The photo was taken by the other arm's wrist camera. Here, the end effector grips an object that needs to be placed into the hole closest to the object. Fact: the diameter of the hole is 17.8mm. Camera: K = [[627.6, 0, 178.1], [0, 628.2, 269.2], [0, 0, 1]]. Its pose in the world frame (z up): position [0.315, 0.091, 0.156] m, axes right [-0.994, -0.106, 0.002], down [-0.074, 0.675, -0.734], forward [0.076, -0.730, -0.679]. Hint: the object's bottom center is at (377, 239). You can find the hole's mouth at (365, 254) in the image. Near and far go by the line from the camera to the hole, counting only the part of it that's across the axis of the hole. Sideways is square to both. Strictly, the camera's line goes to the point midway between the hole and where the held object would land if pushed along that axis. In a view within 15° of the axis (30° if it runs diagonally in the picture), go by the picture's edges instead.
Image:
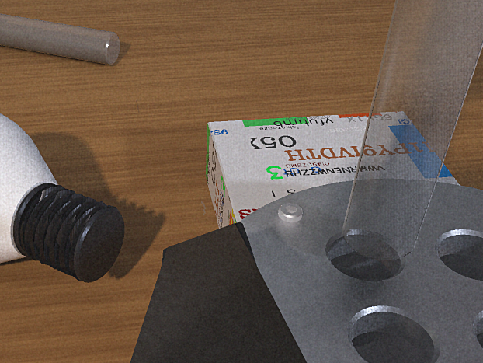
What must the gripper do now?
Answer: Move the object 2 mm left and 2 mm away from the camera. Then guide it straight in.
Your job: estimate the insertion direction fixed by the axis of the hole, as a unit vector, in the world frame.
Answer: [0.00, 0.00, -1.00]
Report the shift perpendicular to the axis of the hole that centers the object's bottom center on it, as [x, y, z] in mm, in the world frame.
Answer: [1.4, -2.1, 0.0]
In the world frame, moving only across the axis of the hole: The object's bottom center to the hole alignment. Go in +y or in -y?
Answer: -y
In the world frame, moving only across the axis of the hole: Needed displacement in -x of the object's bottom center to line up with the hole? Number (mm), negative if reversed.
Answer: -1
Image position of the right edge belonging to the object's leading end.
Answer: (410, 246)
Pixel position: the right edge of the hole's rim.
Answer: (401, 263)
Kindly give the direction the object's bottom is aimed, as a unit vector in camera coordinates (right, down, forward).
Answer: [0.00, 0.73, 0.68]
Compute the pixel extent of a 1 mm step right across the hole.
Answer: 4.1
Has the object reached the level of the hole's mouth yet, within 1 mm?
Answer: no
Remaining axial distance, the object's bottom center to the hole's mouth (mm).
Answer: 7 mm
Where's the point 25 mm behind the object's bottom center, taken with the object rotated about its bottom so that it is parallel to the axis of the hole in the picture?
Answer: (403, 149)
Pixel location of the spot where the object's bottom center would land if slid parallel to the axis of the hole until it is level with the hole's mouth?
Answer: (371, 260)
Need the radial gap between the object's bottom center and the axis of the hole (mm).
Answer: 3
